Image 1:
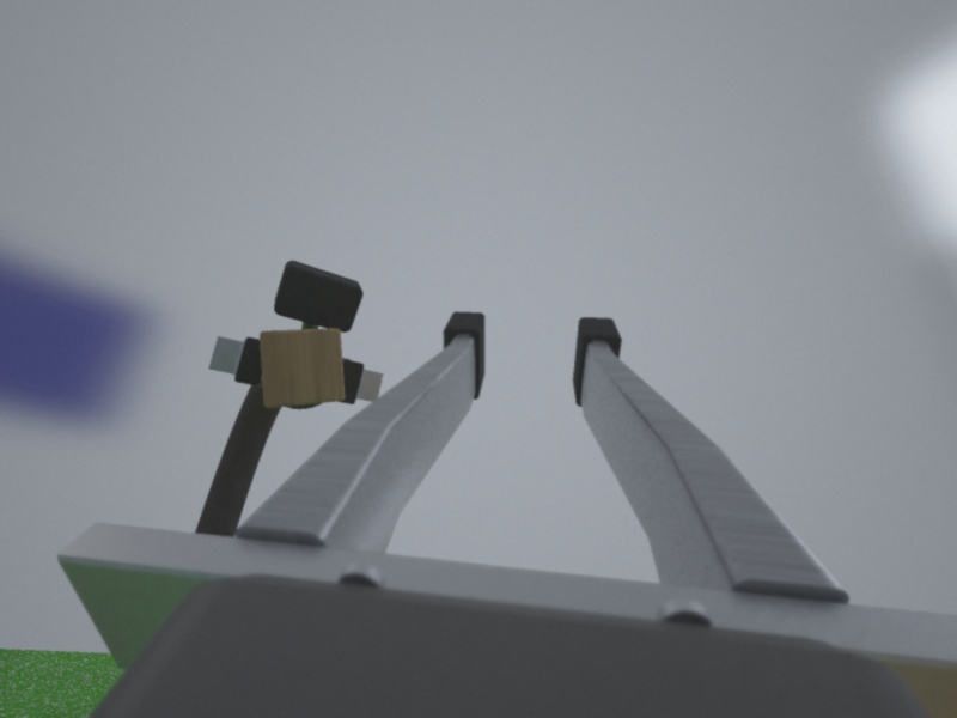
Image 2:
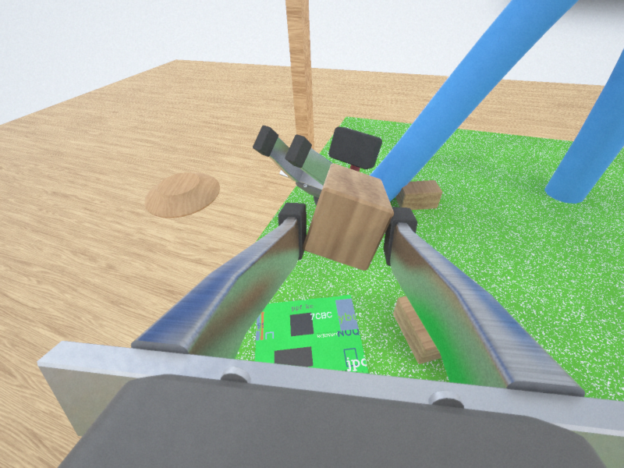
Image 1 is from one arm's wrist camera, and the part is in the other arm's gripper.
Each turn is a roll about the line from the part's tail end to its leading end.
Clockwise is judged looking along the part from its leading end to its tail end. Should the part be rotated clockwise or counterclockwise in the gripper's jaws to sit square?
Clockwise

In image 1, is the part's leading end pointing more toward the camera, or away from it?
Toward
